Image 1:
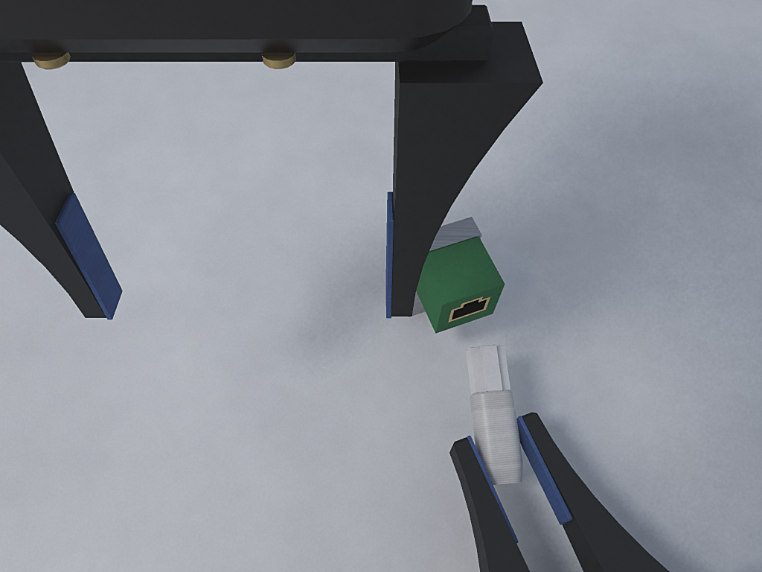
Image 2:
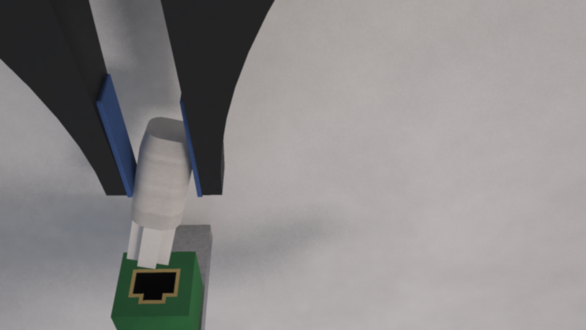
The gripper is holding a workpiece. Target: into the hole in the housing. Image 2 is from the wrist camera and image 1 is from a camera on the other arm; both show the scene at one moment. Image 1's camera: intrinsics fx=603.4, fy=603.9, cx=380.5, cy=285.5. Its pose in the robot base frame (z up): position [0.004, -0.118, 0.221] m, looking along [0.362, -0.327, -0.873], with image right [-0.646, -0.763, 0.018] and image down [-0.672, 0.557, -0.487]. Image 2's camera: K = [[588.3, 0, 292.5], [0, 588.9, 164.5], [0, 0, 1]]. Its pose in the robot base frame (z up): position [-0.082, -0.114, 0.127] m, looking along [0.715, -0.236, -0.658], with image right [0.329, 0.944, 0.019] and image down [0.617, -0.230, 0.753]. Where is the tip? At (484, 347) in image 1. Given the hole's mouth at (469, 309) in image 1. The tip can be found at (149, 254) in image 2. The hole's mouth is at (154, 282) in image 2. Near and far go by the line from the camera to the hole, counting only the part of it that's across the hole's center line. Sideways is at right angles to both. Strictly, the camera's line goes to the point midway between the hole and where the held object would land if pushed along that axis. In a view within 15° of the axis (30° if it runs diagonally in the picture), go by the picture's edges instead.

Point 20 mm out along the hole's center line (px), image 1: (494, 360)
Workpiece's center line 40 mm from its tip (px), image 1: (501, 472)
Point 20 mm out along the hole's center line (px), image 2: (142, 246)
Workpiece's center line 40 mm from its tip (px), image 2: (169, 140)
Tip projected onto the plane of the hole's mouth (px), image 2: (157, 280)
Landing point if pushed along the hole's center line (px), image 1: (466, 311)
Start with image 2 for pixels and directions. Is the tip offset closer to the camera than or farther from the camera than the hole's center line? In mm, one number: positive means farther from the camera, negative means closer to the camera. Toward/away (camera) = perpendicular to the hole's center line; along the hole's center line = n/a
0.5
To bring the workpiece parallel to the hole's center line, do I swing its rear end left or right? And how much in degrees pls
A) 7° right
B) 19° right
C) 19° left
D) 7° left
C
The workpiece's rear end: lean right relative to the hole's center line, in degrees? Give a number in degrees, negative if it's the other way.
19
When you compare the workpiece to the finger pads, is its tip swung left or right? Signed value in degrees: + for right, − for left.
-15
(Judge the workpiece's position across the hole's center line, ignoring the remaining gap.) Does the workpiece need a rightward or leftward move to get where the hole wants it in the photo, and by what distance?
Leftward, 1.0 mm
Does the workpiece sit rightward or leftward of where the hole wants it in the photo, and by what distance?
Rightward, 1.0 mm
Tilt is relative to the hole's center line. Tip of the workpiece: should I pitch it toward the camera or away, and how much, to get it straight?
Away, 7°
